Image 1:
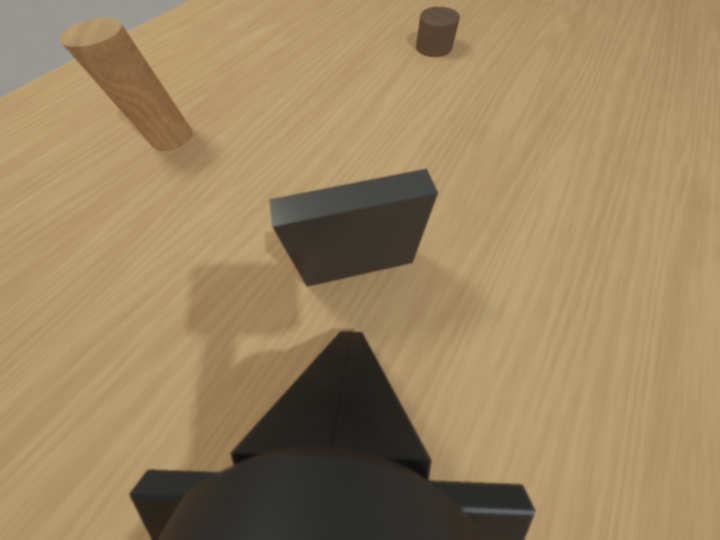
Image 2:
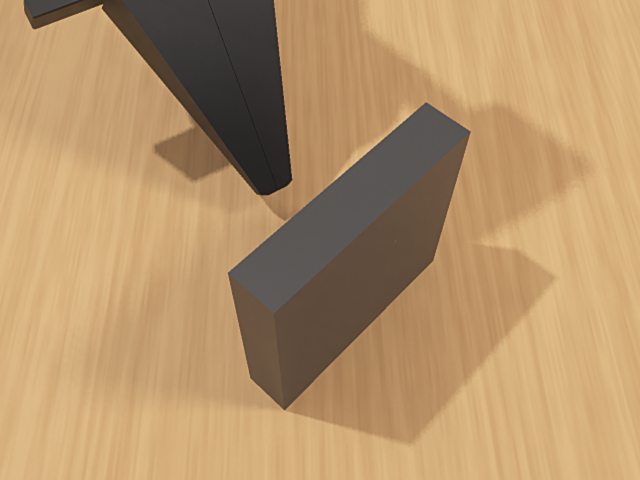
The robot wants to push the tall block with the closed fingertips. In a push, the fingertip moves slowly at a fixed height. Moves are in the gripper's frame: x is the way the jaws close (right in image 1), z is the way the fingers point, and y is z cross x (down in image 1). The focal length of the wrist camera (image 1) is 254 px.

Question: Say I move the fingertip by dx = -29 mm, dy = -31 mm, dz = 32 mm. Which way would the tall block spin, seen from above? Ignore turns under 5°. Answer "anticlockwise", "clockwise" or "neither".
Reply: clockwise
